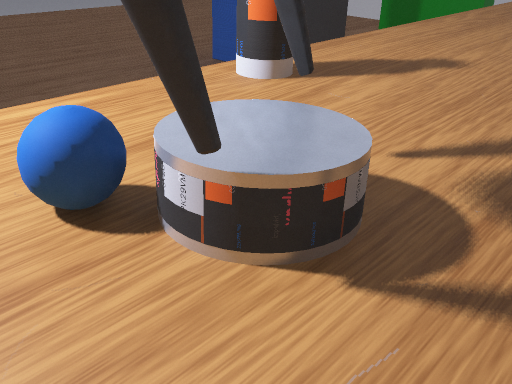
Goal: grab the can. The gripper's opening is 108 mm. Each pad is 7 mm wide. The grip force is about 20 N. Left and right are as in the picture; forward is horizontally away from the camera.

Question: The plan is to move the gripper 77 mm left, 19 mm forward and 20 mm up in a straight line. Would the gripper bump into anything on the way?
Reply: No.
